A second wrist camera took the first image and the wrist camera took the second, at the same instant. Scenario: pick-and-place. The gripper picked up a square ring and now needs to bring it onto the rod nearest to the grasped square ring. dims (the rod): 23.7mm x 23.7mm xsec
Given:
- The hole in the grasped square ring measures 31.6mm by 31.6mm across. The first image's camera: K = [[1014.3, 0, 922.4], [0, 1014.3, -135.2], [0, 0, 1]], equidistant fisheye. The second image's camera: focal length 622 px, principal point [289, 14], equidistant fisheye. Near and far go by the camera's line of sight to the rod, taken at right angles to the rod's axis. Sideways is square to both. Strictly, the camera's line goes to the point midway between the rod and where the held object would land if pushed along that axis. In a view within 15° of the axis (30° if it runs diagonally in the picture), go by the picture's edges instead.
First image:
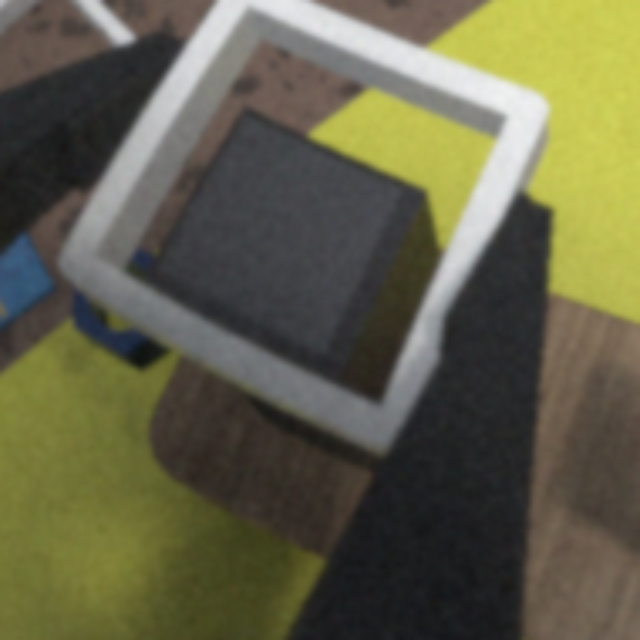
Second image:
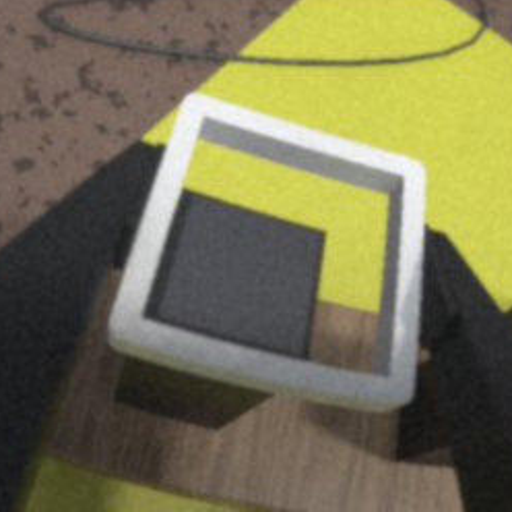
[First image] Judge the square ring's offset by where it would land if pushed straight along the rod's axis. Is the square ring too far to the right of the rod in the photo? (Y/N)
Y
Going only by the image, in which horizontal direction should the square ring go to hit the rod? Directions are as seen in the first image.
Leftward
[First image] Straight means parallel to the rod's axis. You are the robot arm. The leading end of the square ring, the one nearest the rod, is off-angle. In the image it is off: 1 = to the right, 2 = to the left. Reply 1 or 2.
1
